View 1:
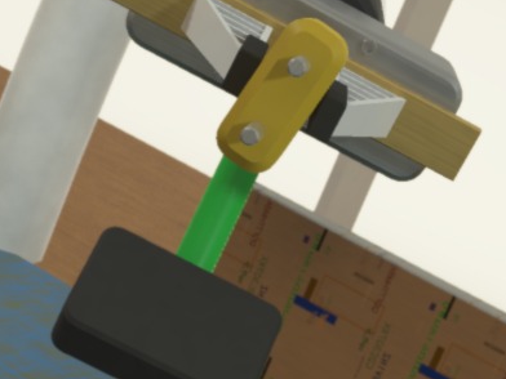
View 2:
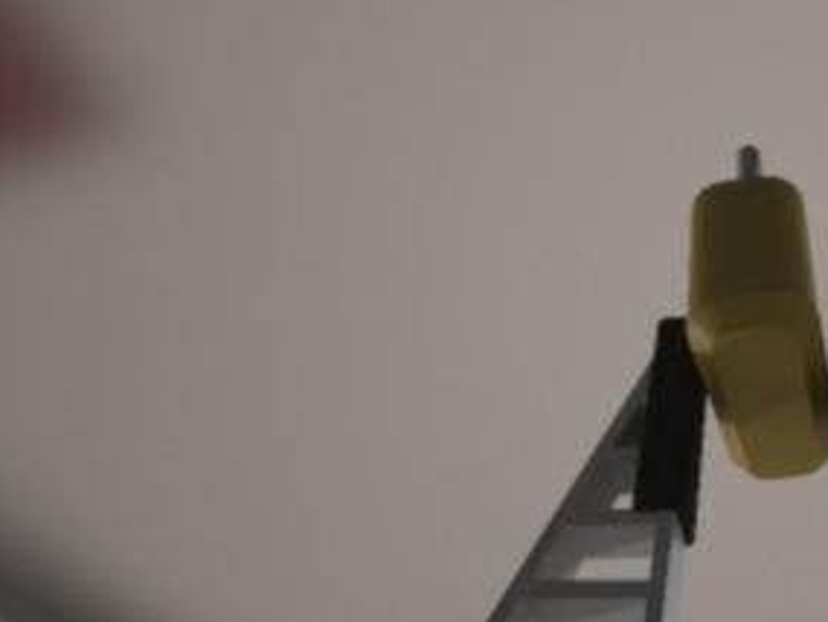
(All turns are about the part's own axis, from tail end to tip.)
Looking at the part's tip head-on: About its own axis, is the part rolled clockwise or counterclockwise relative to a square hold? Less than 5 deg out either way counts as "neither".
Clockwise

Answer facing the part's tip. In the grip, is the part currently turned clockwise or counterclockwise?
Clockwise

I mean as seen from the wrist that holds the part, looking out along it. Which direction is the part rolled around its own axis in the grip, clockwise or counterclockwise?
Counterclockwise

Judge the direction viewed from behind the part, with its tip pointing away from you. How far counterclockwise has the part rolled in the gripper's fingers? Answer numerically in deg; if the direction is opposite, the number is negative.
7
